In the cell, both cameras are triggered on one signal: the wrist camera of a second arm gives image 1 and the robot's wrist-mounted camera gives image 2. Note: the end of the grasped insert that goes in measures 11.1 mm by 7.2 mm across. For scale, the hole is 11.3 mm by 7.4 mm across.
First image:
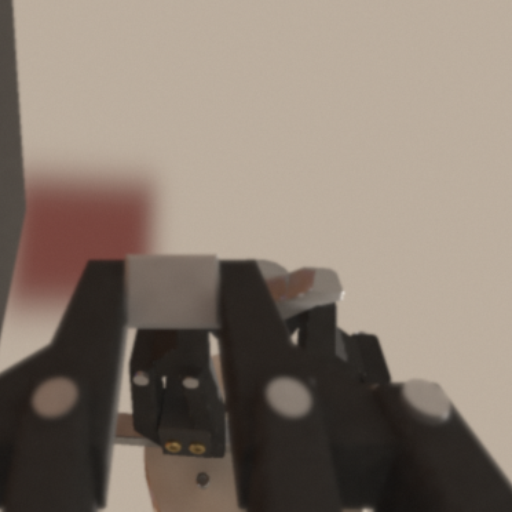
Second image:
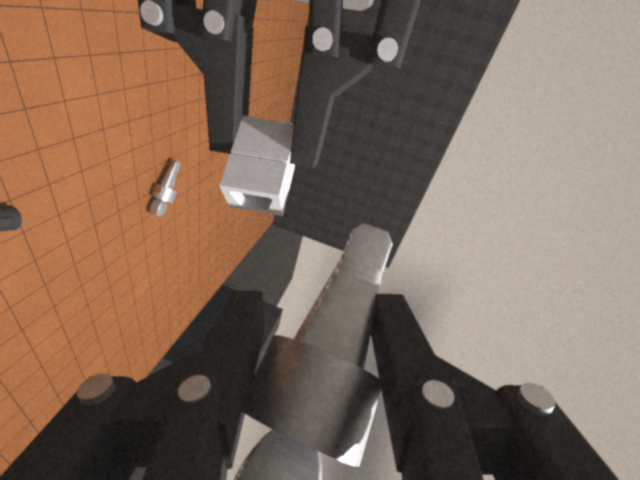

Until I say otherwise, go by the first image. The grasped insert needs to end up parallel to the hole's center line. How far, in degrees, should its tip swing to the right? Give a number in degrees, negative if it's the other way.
-13
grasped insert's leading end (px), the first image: [327, 281]
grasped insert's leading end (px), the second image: [373, 231]
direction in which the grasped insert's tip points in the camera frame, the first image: [0.22, -0.37, -0.90]
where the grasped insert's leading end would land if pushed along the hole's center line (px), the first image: [328, 280]
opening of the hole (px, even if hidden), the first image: [172, 297]
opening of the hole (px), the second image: [252, 201]
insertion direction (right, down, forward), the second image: [0.16, -0.91, 0.38]
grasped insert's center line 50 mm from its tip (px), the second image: [300, 426]
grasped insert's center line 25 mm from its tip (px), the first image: [276, 295]

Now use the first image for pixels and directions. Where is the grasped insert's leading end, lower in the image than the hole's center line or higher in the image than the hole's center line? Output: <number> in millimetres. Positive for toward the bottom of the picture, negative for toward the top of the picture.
-4

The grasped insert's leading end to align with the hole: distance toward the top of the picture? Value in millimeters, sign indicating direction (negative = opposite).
-4

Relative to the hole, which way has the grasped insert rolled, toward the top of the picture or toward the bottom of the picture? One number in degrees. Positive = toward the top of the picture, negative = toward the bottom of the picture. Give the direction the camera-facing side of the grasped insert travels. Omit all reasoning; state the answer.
+2

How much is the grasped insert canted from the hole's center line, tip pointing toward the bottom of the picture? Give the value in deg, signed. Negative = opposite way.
-4

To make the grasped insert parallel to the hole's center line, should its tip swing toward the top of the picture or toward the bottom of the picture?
down
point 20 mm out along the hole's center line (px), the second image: [232, 272]
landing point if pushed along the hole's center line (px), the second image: [374, 228]
